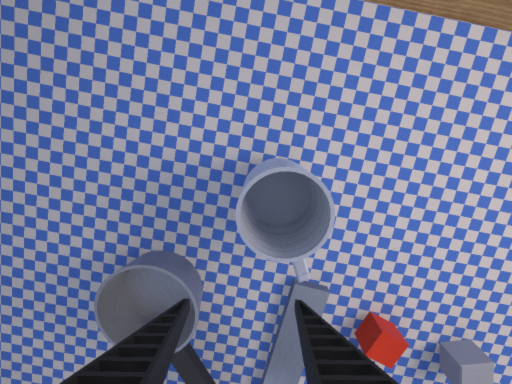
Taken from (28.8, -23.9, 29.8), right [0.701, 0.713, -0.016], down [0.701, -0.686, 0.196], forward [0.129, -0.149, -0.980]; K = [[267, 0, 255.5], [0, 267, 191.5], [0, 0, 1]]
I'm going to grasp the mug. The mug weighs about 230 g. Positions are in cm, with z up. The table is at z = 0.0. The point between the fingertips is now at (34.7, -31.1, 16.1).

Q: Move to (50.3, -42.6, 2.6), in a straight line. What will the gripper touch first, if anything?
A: Nothing

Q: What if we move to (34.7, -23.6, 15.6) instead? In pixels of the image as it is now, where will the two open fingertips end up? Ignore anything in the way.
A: (284, 212) and (394, 213)

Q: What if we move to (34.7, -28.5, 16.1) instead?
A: (221, 274) and (329, 275)

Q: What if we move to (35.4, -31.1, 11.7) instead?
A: (212, 273) and (293, 274)

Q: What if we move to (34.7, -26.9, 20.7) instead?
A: (233, 307) and (392, 309)

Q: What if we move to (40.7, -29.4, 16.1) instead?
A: (284, 351) and (386, 352)

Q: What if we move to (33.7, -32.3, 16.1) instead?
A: (163, 305) and (267, 306)

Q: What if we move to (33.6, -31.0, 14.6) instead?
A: (183, 276) and (280, 277)

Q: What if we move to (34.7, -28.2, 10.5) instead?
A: (234, 235) and (313, 236)
